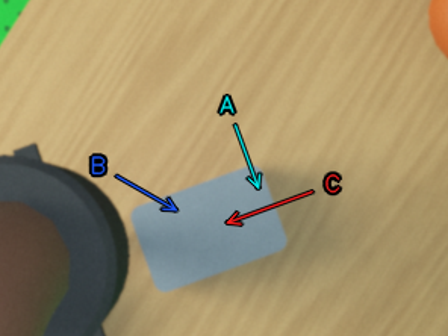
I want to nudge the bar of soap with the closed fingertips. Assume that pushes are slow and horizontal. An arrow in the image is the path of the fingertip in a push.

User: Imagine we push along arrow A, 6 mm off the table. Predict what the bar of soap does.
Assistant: It slides, and turns clockwise by about 15° (seen from above).

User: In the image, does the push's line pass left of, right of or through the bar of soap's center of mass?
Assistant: Right of it

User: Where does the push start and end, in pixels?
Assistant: From [235, 124] to [258, 187]
